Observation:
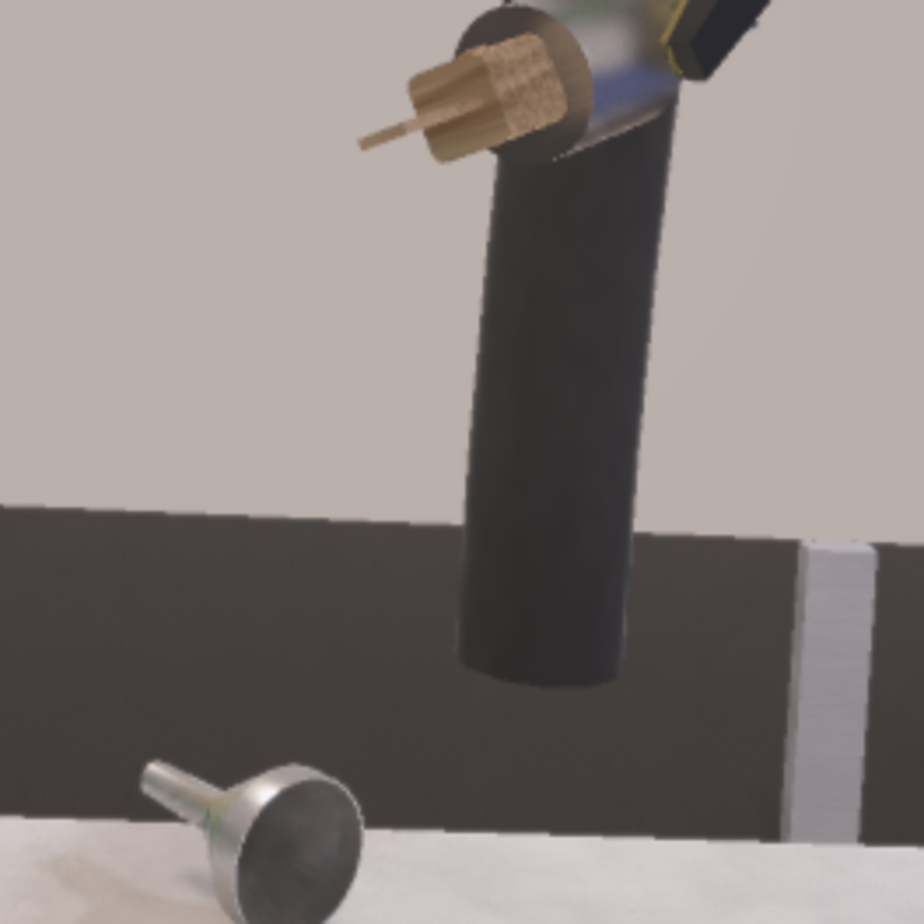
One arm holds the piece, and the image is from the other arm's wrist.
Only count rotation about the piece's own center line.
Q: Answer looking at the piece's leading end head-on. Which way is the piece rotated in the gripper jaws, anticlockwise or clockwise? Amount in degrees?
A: 22 degrees anticlockwise

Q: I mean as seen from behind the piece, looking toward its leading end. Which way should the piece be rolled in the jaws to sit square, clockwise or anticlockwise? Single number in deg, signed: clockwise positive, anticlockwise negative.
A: -22

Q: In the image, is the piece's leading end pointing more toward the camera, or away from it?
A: toward
